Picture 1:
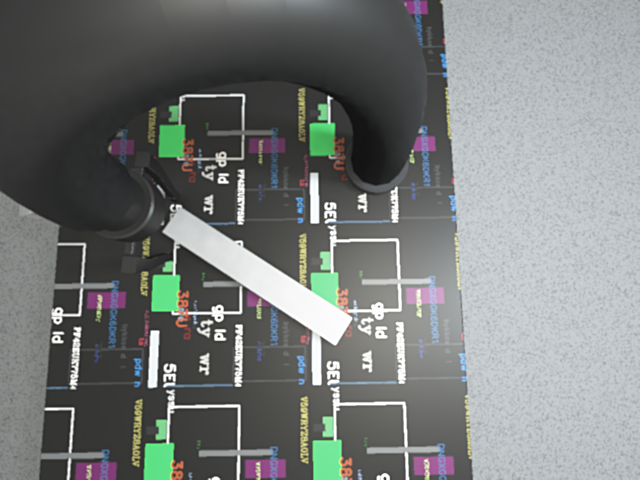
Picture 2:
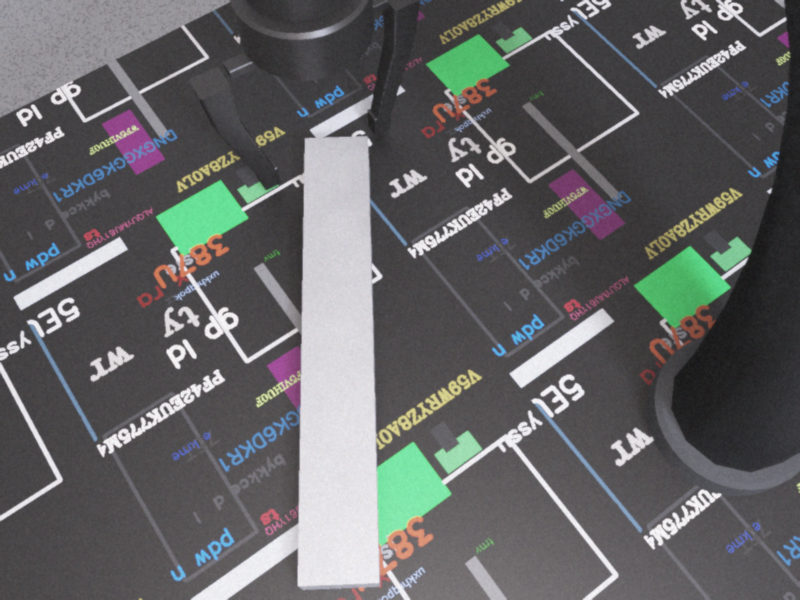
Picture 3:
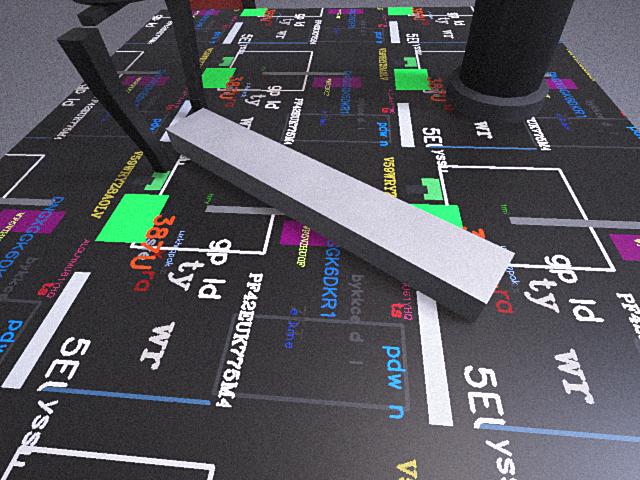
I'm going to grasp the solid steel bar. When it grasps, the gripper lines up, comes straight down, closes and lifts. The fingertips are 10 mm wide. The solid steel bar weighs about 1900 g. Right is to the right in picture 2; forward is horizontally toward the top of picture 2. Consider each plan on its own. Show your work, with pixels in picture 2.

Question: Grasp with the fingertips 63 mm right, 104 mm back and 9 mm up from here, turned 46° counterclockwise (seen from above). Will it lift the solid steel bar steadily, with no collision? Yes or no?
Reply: Open fingertips: (408, 341) and (433, 237)
Their height above the table: 15 mm
Way in: clear.
Between the pads: nothing. They close 16 mm to the side of it.
Answer: No

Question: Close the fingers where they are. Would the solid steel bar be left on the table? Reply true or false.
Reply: Open fingertips: (278, 177) and (371, 131)
Their height above the table: 6 mm
Way in: clear.
The fingers overlap it by 16 mm from their tips.
They meet a corner or a slope.
That's too steep for friction to hold.
Answer: true

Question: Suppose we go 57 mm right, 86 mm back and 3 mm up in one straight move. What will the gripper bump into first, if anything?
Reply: Path of the gripper's tip: (325, 154) to (411, 265)
Height above the table: 6 mm to 9 mm
After 33 mm, a finger hits the solid steel bar at (304, 206).
Answer: The solid steel bar

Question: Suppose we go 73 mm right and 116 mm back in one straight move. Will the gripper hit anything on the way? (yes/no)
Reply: Path of the gripper's tip: (325, 154) to (437, 311)
Height above the table: 6 mm to 6 mm
After 34 mm, a finger hits the solid steel bar at (304, 208).
Answer: yes
